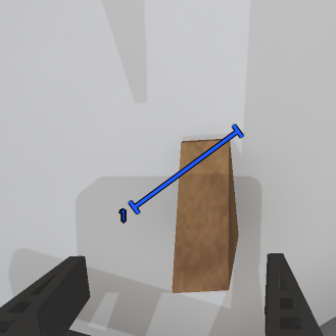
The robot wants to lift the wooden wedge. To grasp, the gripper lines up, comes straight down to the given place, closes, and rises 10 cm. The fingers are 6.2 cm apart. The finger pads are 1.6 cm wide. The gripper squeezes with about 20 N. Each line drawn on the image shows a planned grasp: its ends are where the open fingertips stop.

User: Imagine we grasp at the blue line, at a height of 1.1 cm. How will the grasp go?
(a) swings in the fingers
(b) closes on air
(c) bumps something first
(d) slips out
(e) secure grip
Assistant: d
